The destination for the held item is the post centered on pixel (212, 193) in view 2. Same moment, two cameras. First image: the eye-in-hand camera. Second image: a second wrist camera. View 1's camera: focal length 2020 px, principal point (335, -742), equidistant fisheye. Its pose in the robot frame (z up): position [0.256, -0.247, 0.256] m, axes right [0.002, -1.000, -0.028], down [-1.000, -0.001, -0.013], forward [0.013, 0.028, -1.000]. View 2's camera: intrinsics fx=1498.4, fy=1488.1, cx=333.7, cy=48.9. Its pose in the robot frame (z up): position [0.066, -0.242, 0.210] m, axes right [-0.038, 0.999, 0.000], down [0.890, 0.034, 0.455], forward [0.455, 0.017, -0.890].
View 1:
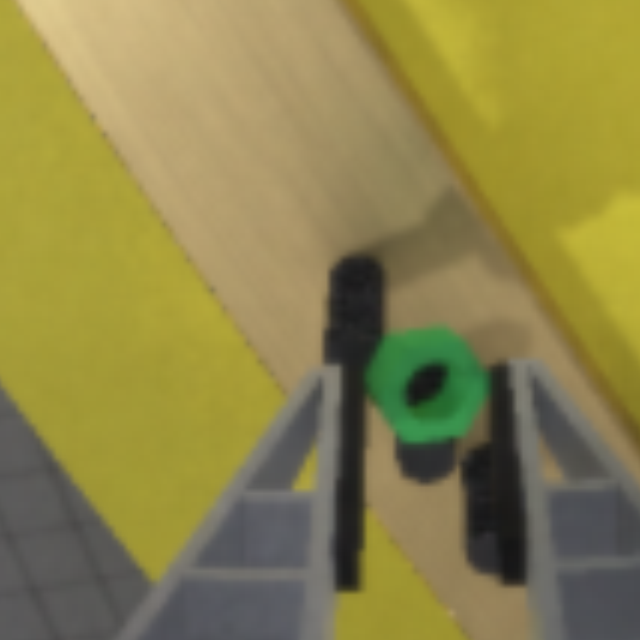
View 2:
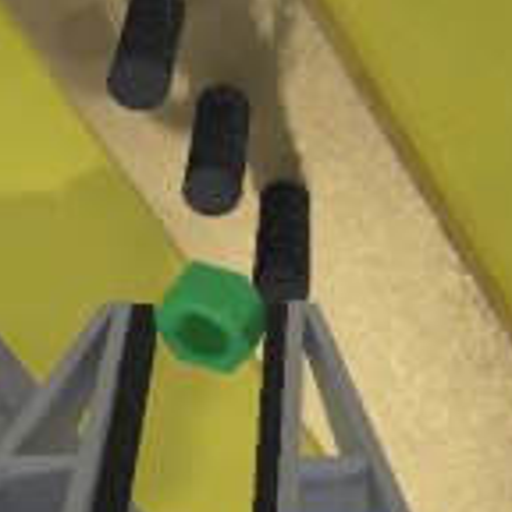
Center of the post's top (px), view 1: (426, 461)
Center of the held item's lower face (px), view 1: (416, 375)
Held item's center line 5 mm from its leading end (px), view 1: (435, 391)
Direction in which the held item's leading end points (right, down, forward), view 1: [-0.32, 0.21, 0.92]
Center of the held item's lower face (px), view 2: (222, 298)
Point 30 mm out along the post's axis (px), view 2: (184, 397)
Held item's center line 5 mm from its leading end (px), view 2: (201, 335)
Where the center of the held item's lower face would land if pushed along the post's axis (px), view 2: (224, 287)
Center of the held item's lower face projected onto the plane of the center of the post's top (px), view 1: (415, 365)
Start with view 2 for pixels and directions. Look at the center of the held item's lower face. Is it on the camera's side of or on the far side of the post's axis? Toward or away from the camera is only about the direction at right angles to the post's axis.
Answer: Far side
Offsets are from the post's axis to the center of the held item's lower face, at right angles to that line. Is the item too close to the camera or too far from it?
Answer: Too far
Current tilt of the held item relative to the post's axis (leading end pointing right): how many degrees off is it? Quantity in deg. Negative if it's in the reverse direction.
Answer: 19
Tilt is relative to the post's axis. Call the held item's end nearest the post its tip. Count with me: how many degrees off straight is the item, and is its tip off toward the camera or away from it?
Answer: 14 degrees, toward the camera.
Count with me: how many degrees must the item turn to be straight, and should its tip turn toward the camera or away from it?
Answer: 14 degrees, away from the camera.
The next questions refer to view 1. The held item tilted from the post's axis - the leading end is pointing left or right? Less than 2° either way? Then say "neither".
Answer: Left
